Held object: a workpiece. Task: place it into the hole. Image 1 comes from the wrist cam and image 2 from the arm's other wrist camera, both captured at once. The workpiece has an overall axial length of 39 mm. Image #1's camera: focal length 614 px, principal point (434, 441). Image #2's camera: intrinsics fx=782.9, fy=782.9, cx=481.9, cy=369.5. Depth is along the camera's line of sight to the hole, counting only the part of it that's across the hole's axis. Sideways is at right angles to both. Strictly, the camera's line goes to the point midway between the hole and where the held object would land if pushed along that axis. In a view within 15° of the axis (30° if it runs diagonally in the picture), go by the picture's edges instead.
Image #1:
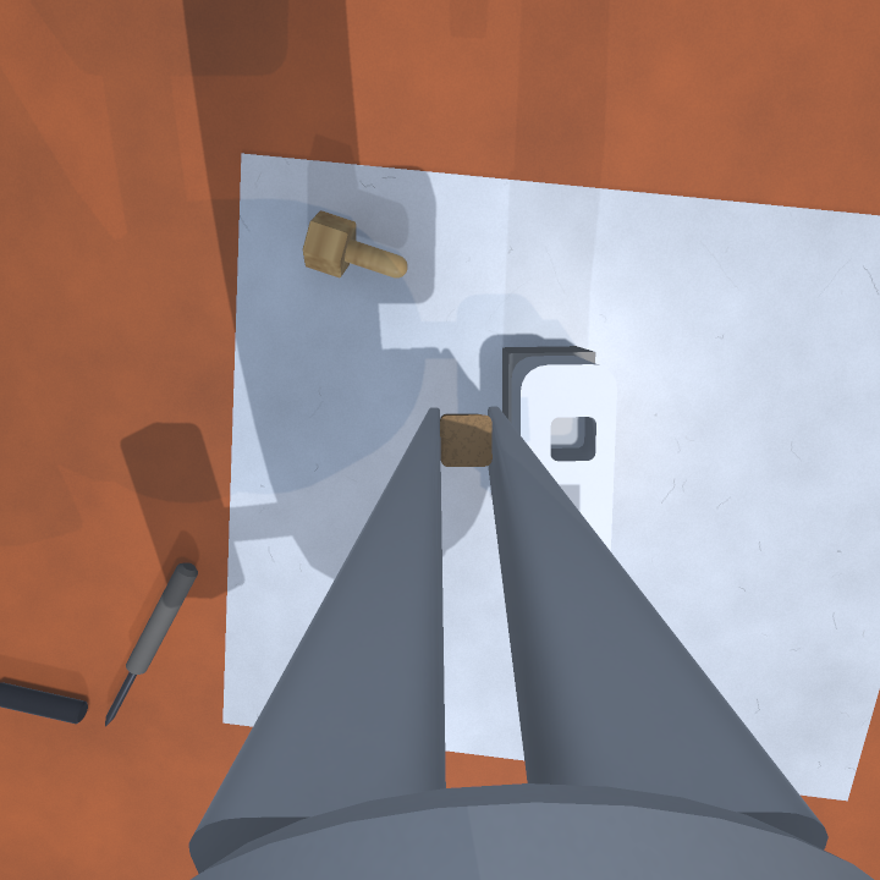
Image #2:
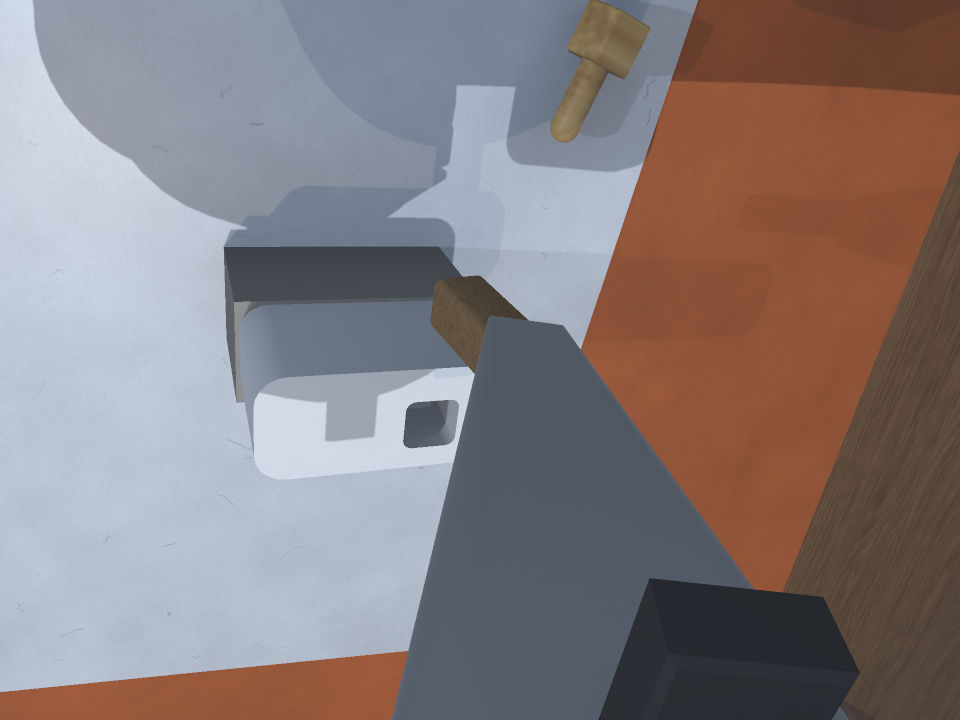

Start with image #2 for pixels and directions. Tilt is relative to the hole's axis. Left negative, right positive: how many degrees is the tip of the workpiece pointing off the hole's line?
-6°

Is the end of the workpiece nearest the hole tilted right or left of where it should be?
left

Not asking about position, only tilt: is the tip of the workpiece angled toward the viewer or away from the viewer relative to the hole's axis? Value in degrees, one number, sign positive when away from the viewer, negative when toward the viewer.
-7

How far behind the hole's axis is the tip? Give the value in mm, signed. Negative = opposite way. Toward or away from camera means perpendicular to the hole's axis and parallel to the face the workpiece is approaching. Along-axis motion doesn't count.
-27

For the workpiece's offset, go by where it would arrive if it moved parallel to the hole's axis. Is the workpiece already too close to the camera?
Yes

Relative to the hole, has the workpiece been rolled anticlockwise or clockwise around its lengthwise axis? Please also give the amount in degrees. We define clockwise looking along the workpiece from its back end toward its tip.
0 degrees

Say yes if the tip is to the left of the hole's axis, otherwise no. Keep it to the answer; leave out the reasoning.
no

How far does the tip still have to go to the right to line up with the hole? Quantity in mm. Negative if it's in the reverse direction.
-20
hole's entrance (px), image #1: (573, 439)
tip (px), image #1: (460, 433)
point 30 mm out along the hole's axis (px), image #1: (593, 464)
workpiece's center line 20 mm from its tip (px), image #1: (463, 437)
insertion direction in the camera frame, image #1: [0.05, -0.21, 0.98]
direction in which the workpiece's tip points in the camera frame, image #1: [0.01, -0.06, 1.00]
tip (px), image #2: (456, 301)
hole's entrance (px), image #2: (431, 424)
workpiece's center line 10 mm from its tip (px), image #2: (477, 322)
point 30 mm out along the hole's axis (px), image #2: (471, 502)
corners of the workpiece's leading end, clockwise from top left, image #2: (435, 279), (484, 274), (476, 322), (429, 327)
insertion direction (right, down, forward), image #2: [-0.33, -0.49, 0.80]
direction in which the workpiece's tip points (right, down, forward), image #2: [-0.47, -0.52, 0.72]
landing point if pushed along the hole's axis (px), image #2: (455, 298)
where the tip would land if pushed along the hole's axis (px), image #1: (460, 433)
